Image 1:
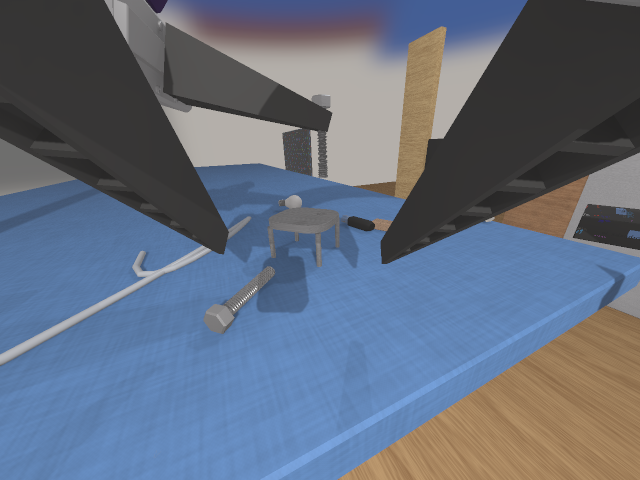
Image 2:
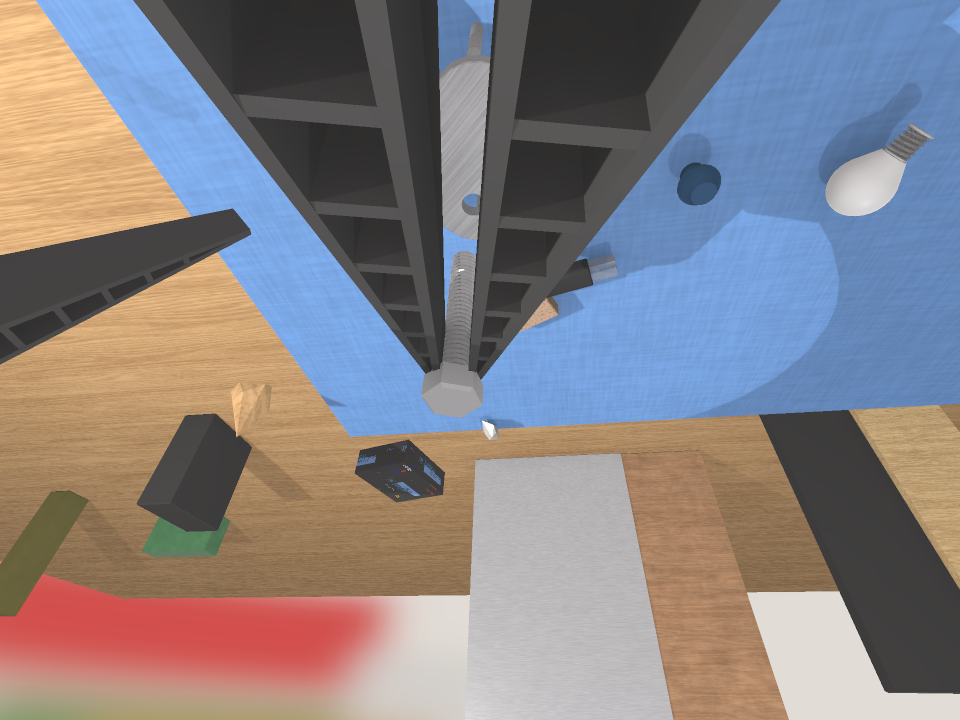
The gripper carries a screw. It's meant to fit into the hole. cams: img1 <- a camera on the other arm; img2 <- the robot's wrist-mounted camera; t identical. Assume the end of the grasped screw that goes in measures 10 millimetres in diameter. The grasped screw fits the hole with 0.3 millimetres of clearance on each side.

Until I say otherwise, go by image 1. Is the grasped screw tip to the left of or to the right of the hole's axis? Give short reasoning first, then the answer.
Tip at x=323, y=177, hole at x=321, y=213
Gap along the axis ≈ 36.5 mm
Pushed straight in, it lands at x=324, y=214
Its miss has a component of 2.7 px right
Scale that way ≈ 0.97 px/mm
Offset = 2.7 / 0.97 = 2.8 mm
Answer: right
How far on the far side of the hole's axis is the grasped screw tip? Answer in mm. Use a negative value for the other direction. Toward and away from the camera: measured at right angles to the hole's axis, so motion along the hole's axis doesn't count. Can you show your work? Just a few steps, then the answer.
Image 1: tip at x=323, y=177, hole at x=321, y=213
Image 2: tip at x=465, y=260, hole at x=473, y=204
Let g be the gap along the axis, d the offset away from image 1's camera, and s the offset to the right in image 1
s ≈ 2.8 mm
In image 1 it looks 34.9 mm out along the axis: 0.96 g + 0.27 d = 34.9
In image 2 it looks -1.6 mm across the axis (right is positive): 0.98 d - 0.2 s = -1.6
Solving: g = 36.7 mm, d = -1.1 mm
Answer: -1.1
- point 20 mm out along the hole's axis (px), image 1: x=320, y=194
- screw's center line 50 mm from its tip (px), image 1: x=321, y=118
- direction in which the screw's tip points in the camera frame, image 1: [0.03, 0.92, 0.40]
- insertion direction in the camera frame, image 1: [0.03, 0.92, 0.40]
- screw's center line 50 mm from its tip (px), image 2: x=456, y=358
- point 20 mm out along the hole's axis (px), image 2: x=471, y=230
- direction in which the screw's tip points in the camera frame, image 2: [0.02, -0.76, 0.65]
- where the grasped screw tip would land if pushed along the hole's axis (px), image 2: x=469, y=209
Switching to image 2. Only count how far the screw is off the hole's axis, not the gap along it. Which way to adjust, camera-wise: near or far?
Near.
